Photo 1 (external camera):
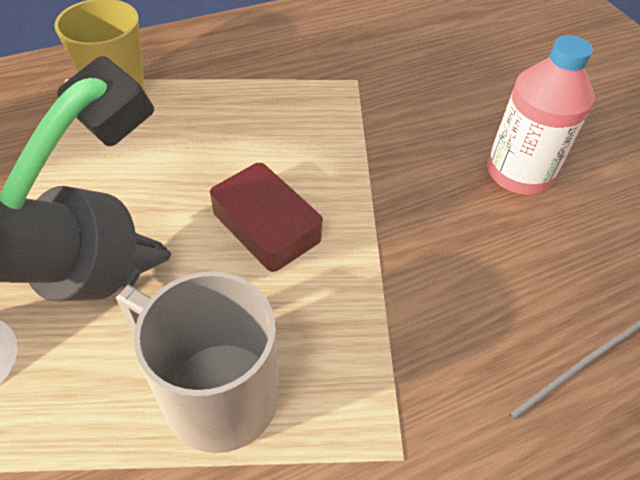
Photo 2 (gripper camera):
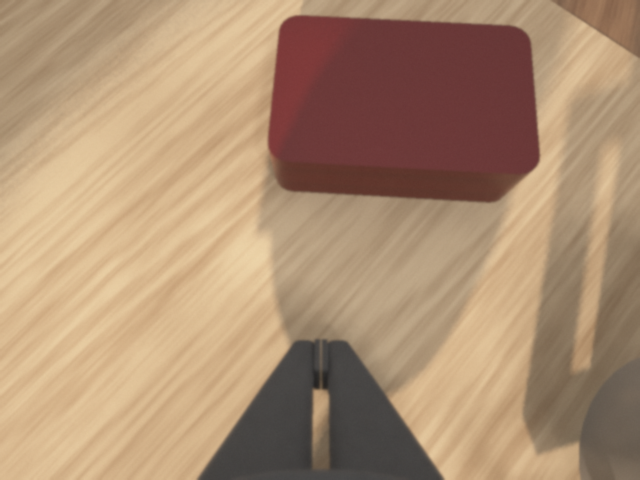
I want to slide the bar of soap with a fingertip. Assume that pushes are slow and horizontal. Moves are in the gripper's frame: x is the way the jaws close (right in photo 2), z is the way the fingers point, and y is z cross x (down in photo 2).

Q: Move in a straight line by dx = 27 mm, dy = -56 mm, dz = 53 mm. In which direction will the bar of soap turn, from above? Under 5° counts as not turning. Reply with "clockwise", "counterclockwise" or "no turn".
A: no turn
